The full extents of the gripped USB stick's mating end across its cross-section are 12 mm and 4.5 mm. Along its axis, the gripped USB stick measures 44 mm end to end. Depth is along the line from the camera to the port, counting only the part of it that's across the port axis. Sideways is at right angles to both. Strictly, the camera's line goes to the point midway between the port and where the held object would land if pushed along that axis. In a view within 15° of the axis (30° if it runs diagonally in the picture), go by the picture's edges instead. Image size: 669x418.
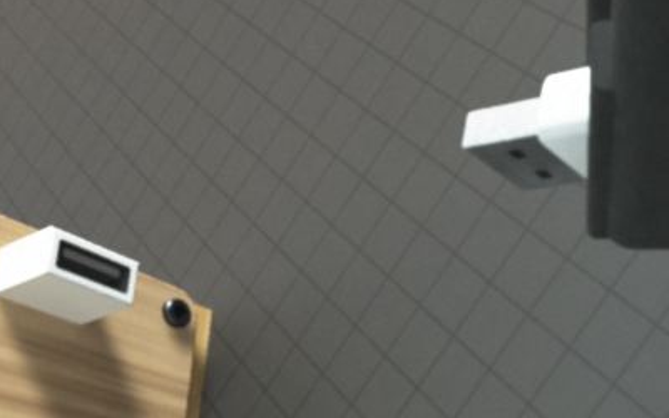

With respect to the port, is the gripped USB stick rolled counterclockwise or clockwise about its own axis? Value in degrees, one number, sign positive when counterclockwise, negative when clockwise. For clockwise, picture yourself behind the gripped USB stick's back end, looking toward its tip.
0
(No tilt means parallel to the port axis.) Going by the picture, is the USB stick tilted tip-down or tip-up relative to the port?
tip-up
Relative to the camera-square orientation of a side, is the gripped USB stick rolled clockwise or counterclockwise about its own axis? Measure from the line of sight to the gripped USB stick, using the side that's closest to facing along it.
Clockwise
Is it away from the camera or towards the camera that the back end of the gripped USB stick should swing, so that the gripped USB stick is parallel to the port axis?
Away
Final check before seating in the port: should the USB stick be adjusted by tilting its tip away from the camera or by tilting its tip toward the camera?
It should be adjusted by tilting its tip 7° toward the camera.
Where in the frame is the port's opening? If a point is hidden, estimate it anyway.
(94, 267)
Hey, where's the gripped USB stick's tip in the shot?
(495, 153)
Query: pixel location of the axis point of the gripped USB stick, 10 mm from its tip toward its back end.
(563, 141)
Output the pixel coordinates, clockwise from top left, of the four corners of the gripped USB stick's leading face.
(467, 111), (528, 158), (522, 192), (460, 147)
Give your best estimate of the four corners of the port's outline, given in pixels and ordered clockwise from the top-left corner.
(59, 237), (131, 267), (127, 295), (54, 267)
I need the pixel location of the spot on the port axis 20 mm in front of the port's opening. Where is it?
(175, 235)
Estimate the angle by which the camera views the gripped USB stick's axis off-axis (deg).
52
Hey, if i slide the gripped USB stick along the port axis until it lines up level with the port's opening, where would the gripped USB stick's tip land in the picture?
(104, 297)
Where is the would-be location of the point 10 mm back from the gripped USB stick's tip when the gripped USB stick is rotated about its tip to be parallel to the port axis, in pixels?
(565, 127)
